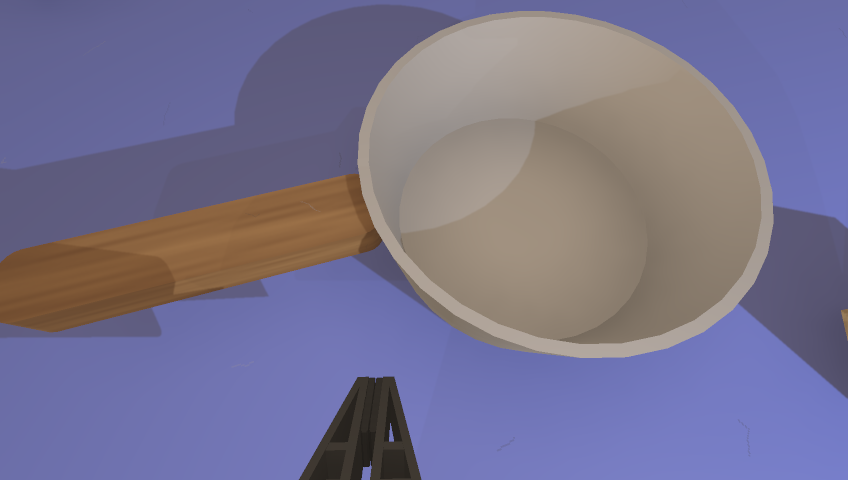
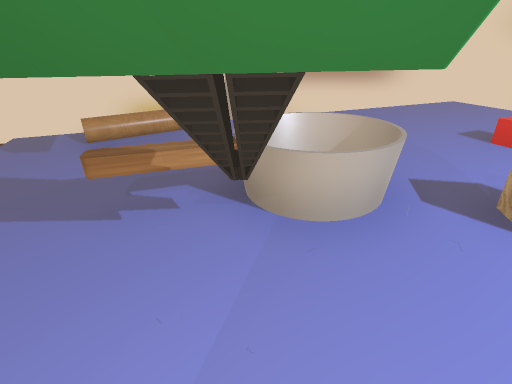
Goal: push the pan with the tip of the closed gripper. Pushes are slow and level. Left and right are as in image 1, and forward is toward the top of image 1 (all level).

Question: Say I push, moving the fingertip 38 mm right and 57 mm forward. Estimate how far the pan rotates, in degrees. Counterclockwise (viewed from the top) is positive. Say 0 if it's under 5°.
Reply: 0
